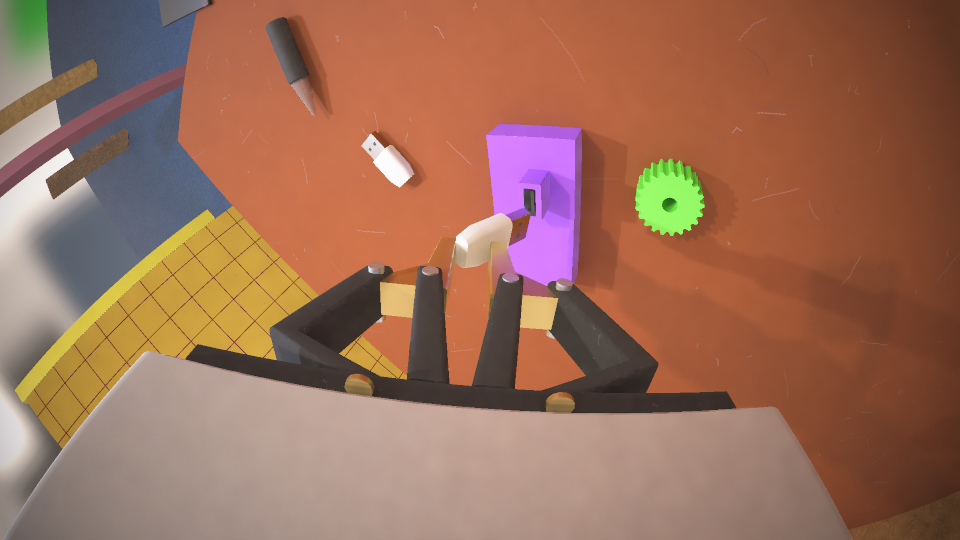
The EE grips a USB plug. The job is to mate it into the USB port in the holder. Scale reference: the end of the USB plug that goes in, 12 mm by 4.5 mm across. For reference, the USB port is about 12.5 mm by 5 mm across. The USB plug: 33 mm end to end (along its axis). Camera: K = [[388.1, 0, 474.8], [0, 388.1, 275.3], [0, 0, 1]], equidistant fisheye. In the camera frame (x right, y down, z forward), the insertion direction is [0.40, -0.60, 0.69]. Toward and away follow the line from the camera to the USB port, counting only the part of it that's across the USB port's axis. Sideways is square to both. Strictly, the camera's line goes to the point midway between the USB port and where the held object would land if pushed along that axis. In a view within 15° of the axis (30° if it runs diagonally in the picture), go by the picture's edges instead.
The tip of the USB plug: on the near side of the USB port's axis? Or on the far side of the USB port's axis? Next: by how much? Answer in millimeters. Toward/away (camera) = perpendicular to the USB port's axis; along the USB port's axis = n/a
far side, 2.6 mm
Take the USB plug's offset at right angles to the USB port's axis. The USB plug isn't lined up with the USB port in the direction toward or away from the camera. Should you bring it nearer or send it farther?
Nearer
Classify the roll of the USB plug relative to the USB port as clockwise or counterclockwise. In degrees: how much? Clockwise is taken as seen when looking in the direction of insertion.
clockwise, 12°
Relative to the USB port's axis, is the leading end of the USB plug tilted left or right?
right
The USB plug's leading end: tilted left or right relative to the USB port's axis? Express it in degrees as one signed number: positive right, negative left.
24
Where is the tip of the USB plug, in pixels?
(524, 223)
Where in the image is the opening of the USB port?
(529, 202)
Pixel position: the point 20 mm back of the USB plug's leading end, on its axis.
(488, 239)
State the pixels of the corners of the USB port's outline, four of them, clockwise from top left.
(523, 188), (535, 189), (536, 216), (524, 215)
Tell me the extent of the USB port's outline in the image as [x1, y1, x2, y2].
[523, 188, 536, 216]
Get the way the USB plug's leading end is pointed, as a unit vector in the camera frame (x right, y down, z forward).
[0.73, -0.38, 0.57]
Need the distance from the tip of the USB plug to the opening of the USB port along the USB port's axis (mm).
10.6 mm
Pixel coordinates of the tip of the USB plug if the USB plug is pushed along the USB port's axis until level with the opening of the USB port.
(532, 210)
